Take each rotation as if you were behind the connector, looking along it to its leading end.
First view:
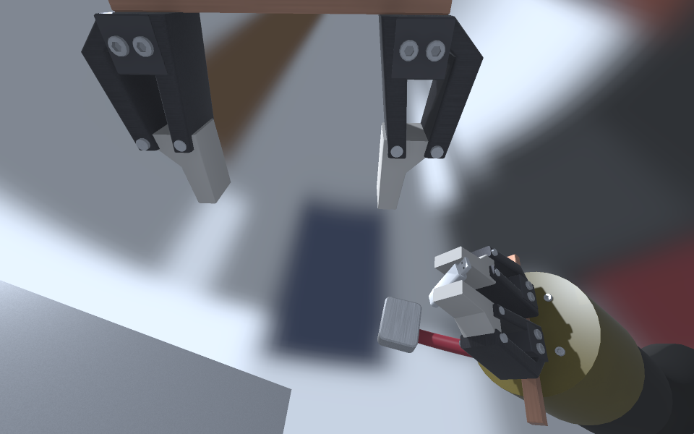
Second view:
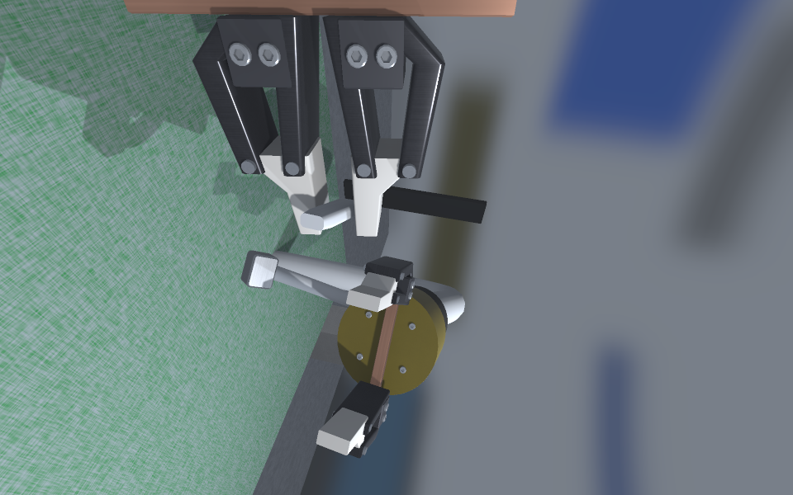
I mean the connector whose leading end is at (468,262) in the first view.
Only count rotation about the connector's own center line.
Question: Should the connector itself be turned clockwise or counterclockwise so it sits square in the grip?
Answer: Counterclockwise
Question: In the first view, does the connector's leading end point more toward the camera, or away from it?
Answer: Toward
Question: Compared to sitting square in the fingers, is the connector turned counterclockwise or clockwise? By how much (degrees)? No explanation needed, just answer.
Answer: 6.3 degrees clockwise
